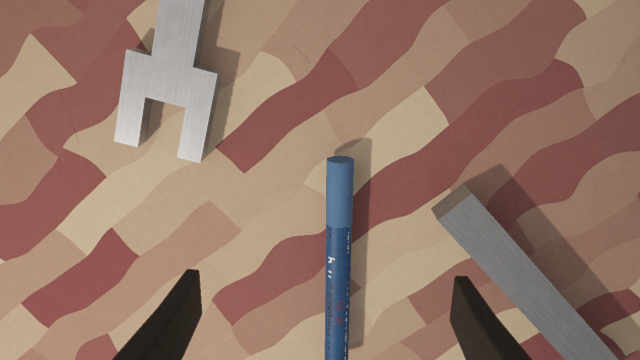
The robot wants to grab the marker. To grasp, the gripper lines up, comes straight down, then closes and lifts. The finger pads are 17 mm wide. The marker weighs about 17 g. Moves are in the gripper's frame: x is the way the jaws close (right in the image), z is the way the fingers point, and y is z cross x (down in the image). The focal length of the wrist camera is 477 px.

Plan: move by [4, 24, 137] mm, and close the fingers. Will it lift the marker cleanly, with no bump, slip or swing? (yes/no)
yes

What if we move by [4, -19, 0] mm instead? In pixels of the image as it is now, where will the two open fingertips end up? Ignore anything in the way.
[209, 239] and [470, 246]

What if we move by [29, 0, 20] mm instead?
[295, 264] and [518, 270]

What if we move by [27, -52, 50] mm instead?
[296, 106] and [505, 110]

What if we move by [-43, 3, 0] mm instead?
[68, 298] and [315, 304]

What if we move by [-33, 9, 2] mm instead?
[104, 310] and [347, 317]

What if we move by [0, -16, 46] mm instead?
[226, 196] and [426, 201]

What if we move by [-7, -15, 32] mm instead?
[202, 212] and [417, 217]
